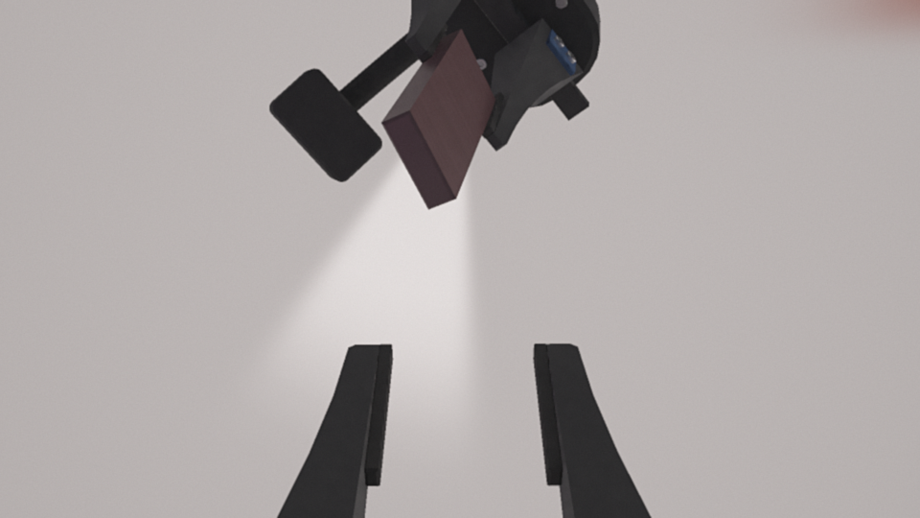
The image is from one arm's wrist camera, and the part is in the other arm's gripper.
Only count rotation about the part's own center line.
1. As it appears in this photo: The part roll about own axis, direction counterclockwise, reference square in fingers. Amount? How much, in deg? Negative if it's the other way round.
-13
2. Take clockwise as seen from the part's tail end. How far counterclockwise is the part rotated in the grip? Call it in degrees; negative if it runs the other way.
13
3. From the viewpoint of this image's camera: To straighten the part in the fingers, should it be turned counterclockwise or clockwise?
counterclockwise
